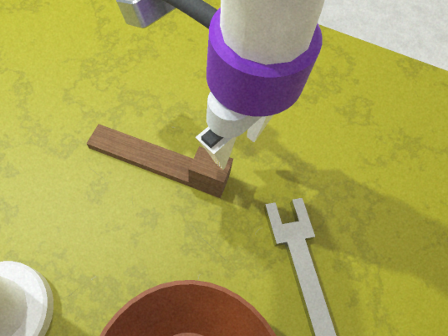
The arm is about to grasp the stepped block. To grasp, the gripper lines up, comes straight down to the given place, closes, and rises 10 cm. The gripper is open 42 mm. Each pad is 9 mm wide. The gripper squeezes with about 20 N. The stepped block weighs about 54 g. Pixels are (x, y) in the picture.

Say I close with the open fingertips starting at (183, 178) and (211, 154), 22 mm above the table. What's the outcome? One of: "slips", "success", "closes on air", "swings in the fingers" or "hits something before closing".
success
